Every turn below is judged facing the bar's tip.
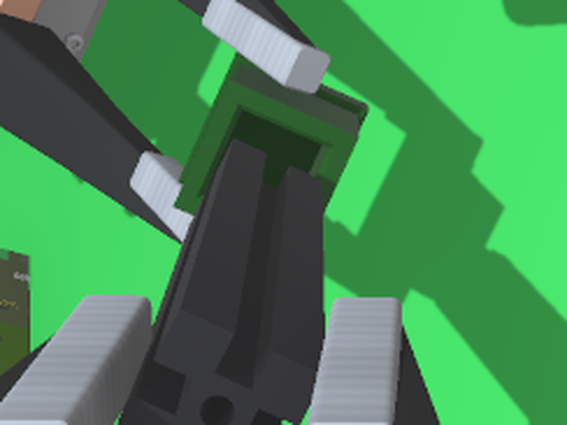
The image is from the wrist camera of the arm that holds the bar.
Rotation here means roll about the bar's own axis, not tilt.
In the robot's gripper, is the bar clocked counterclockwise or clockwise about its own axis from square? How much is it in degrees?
counterclockwise, 27 degrees

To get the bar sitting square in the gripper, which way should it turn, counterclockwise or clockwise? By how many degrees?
clockwise, 27 degrees
